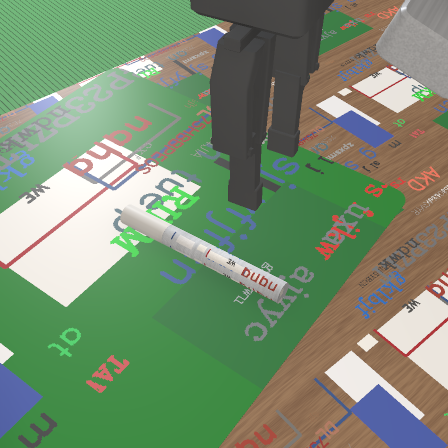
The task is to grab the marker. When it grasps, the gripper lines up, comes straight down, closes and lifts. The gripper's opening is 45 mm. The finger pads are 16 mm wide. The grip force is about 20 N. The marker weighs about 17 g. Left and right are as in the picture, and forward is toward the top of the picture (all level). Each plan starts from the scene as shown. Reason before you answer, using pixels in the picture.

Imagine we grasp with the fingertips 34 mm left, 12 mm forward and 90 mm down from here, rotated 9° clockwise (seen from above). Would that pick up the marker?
Open fingertips: [191, 275] and [229, 238]
Their height above the table: 7 mm
Way in: clear.
The fingers overlap it by 9 mm from their tips.
Width at the pads: 16 mm
Once gripped, the pads press on it head-on.
Weight: about 17 g
Center of mass: [200, 250], 9 mm horizontally from the middle of where it's gripped
The pads can hold that.
Answer: Yes

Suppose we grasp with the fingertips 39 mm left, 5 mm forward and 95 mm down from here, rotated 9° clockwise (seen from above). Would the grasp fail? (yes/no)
Open fingertips: [184, 286] and [222, 249]
Their height above the table: 2 mm
Way in: clear.
The fingers overlap it by 14 mm from their tips.
Width at the pads: 15 mm
Once gripped, the pads press on it head-on.
Weight: about 17 g
Center of mass: [200, 250], 9 mm horizontally from the middle of where it's gripped
The pads can hold that.
Answer: no
